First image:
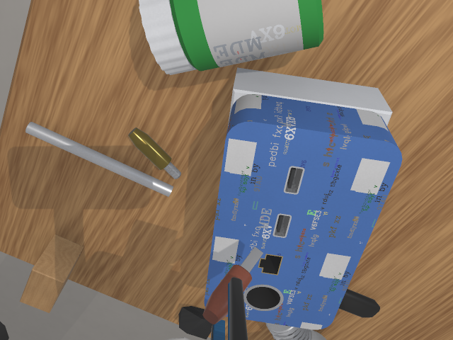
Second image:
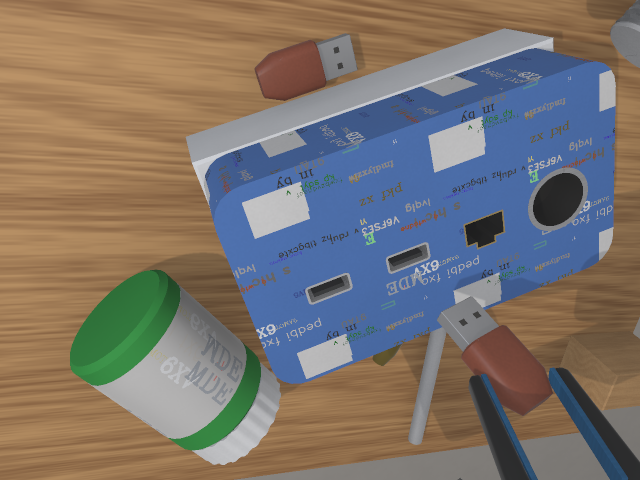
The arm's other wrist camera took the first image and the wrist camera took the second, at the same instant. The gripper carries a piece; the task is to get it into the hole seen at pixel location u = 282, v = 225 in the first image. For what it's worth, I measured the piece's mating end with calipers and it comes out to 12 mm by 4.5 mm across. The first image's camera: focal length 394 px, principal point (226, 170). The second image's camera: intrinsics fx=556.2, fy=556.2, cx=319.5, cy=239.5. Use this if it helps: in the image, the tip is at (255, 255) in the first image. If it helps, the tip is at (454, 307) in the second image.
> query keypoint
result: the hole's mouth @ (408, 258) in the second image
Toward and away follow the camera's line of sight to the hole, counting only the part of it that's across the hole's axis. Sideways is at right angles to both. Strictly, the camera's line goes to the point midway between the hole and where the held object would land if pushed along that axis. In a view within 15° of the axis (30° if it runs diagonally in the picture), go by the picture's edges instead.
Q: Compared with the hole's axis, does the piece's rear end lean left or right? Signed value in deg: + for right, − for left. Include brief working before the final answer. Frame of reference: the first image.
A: Tip at (255, 255)
30 mm back along its center line: (214, 310)
If it were straight, that would be at (252, 315)
The difference has a component of 38.9 px left
At about 2.68 px/mm, that's 38.9 / 2.68 = 14.5 mm
Its rear end leans asin(14.5 / 30) = 29° that way, so its tip points right
Answer: -29
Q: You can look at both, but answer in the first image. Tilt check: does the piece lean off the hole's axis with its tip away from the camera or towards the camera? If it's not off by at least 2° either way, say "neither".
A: Towards
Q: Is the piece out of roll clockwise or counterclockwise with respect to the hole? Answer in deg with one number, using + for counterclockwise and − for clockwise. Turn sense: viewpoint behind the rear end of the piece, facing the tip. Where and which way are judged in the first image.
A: -13
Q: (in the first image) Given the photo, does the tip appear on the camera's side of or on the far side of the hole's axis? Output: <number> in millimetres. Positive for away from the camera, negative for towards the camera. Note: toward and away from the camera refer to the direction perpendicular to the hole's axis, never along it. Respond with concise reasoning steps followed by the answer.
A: The first image: tip at (255, 255), hole at (282, 225)
The second image: tip at (454, 307), hole at (408, 258)
Let g be the gap along the axis, d the offset away from the first image's camera, and s the offset to the right in the first image
s ≈ -11.7 mm
In the first image it looks 12.3 mm out along the axis: 0.66 g + 0.75 d + 0.04 s = 12.3
In the second image it looks 0.3 mm across the axis (right is positive): 0.97 d + 0.25 s = 0.3
Solving: g = 15.6 mm, d = 3.3 mm
Answer: 3.3
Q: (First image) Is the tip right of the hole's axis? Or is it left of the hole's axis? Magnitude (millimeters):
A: Left, 11.7 mm
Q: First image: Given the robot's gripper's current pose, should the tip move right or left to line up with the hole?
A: Right
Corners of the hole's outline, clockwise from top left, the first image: (279, 214), (290, 216), (284, 236), (274, 235)
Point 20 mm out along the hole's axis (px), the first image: (283, 258)
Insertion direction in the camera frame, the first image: [0.09, -0.55, 0.83]
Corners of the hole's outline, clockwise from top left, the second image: (387, 258), (426, 243), (428, 257), (390, 272)
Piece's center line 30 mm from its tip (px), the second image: (529, 395)
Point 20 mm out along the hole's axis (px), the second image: (439, 292)
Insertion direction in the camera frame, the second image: [-0.27, -0.43, 0.86]
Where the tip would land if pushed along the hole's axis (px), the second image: (430, 280)
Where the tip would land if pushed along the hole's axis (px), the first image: (256, 231)
